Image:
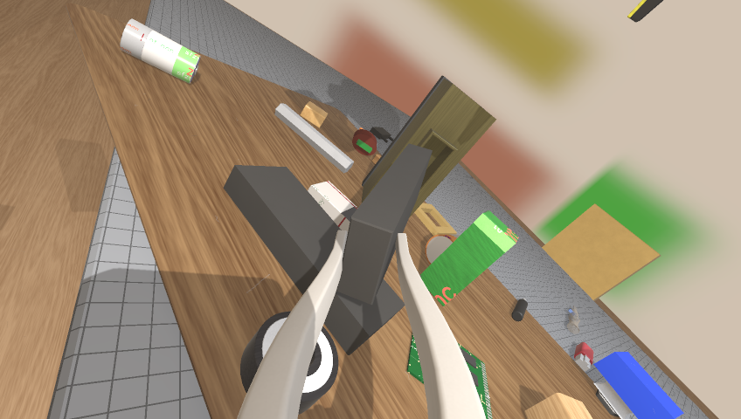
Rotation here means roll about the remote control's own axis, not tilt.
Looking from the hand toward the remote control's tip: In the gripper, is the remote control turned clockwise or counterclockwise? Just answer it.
clockwise

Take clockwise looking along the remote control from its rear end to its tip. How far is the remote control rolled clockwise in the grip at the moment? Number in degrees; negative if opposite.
+10

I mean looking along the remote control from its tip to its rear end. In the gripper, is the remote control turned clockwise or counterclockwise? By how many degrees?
10° counterclockwise

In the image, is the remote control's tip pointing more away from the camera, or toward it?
away
